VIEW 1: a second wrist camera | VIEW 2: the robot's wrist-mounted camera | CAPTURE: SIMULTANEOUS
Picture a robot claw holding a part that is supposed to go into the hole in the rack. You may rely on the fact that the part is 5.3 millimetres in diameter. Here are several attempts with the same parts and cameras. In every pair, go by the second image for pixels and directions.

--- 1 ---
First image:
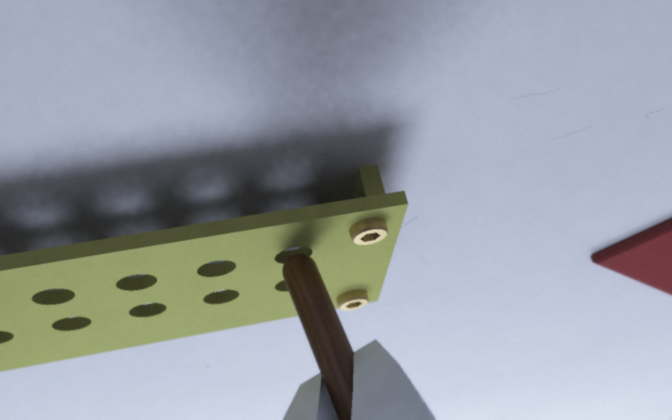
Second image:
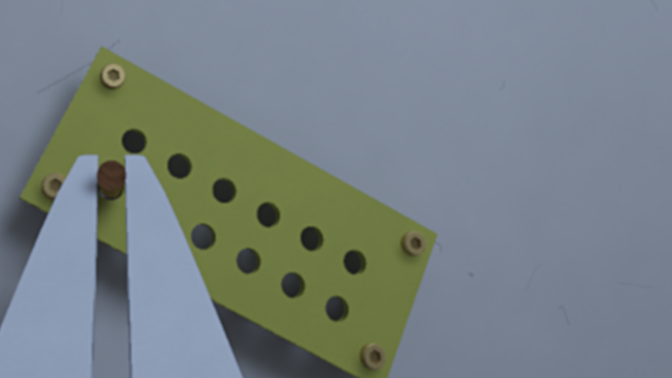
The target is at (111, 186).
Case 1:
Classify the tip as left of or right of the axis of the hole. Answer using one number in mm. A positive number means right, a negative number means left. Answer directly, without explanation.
0.0

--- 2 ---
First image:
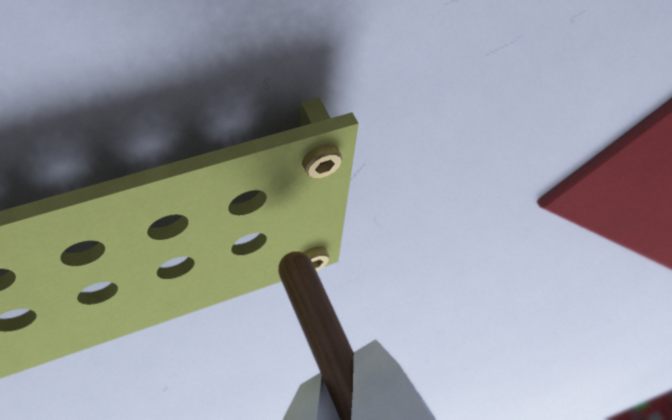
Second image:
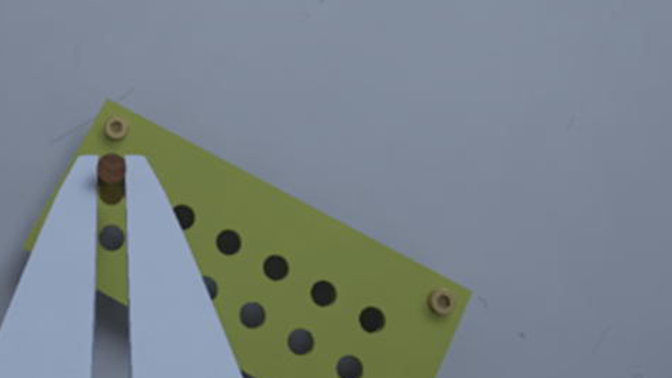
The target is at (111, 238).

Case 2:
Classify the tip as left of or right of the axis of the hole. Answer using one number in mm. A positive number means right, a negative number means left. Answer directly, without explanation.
-0.1

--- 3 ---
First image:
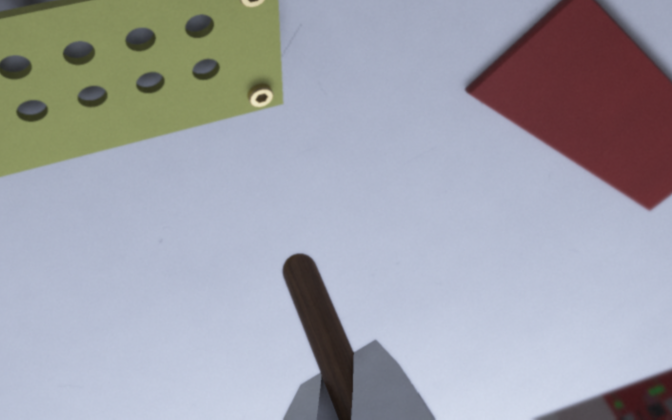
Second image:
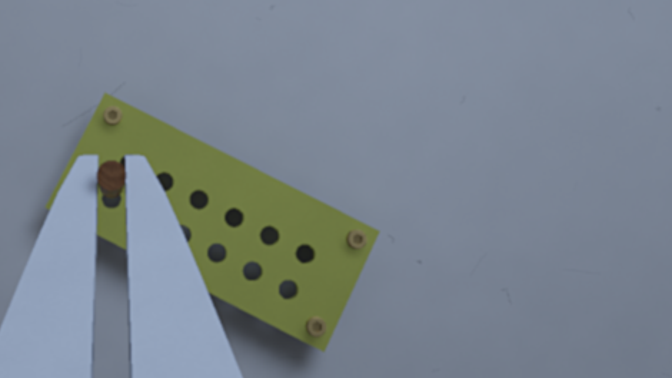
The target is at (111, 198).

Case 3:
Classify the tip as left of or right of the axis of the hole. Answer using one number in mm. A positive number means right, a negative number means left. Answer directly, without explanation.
0.0

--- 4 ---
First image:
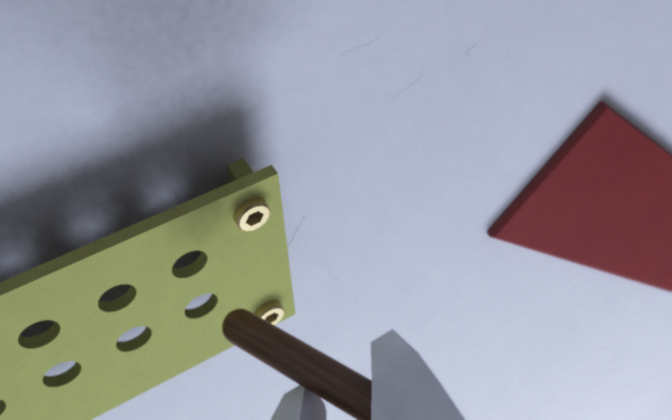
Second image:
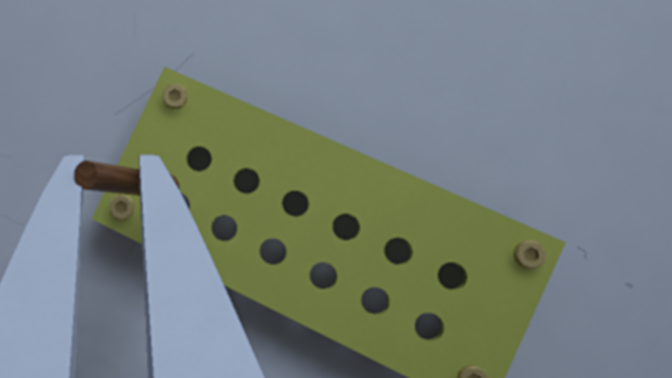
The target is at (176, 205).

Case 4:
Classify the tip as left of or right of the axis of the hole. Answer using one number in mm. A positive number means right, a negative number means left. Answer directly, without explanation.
0.1

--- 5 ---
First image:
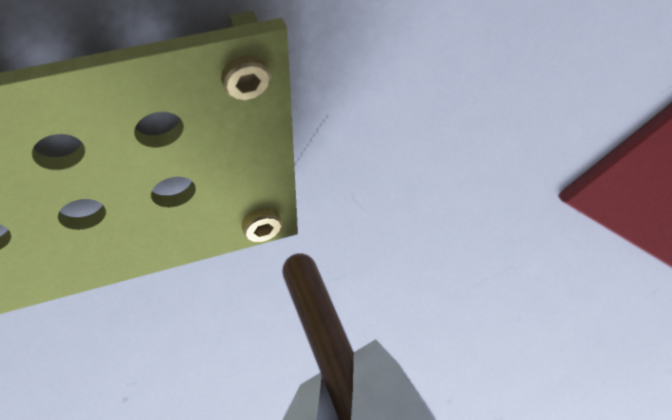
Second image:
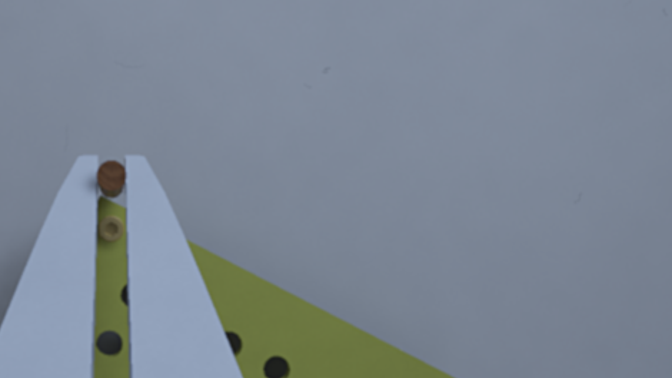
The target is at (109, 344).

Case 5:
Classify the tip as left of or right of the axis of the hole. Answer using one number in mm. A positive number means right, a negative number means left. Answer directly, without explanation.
0.4
